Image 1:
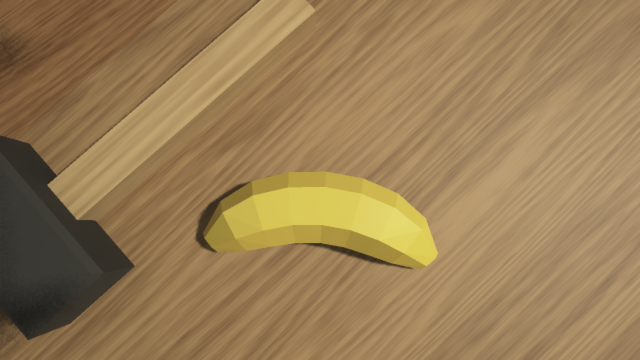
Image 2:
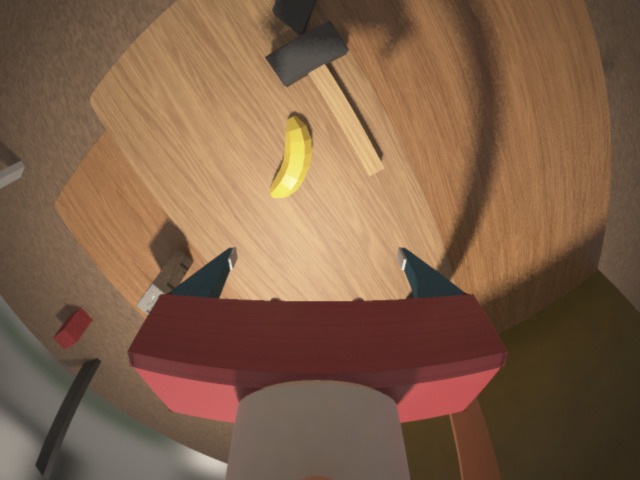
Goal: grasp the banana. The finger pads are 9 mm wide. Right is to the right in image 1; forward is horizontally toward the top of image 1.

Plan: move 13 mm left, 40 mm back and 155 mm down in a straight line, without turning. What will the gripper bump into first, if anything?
Nothing
